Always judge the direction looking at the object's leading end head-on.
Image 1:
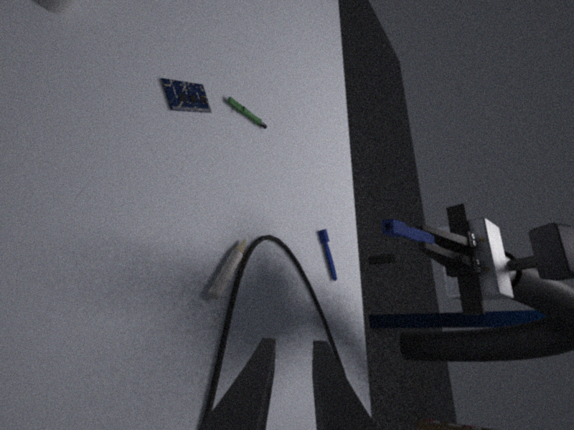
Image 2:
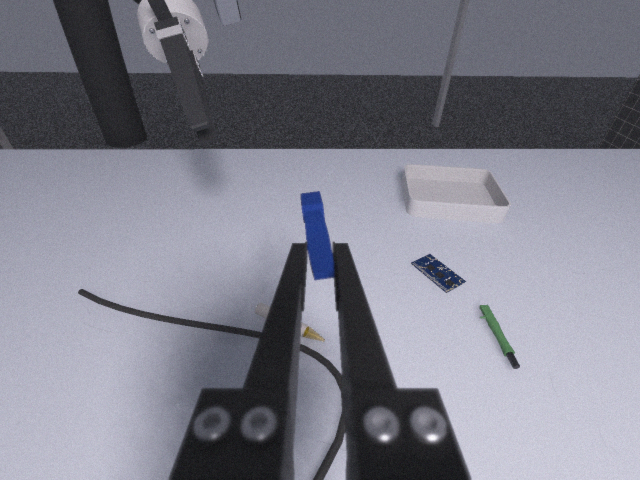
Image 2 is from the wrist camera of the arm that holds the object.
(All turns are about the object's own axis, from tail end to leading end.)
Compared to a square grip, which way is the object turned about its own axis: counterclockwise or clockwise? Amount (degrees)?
Clockwise, 6.1°
